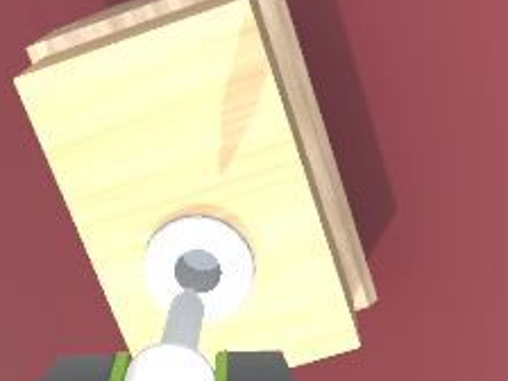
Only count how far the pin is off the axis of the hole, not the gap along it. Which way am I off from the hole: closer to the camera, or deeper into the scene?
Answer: Closer to the camera.
